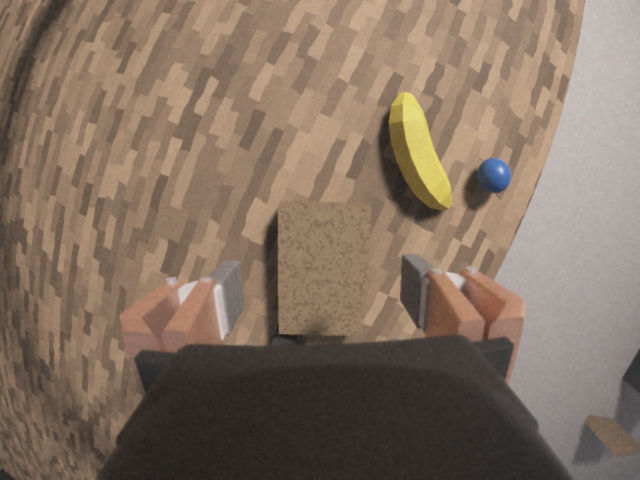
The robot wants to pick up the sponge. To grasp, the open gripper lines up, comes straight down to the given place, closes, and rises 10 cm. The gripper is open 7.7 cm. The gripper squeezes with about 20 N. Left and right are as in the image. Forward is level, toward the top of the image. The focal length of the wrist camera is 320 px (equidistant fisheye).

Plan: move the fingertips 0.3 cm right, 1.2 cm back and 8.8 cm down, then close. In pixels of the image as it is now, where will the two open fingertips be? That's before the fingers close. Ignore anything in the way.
[273, 259] and [375, 255]

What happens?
It's held firmly, and lifts cleanly.

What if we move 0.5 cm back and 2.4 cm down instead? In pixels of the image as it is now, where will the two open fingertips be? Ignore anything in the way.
[252, 277] and [389, 272]

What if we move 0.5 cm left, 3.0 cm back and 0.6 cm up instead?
[235, 343] and [388, 339]

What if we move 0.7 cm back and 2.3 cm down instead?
[252, 282] and [389, 277]

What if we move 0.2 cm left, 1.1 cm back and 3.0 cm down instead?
[251, 284] and [382, 280]

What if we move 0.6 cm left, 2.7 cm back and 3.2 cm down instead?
[248, 307] and [374, 303]

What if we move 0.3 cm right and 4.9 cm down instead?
[265, 258] and [387, 253]

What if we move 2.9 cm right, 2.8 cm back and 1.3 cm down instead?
[303, 324] and [439, 316]

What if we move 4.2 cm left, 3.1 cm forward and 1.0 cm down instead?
[167, 218] and [313, 211]
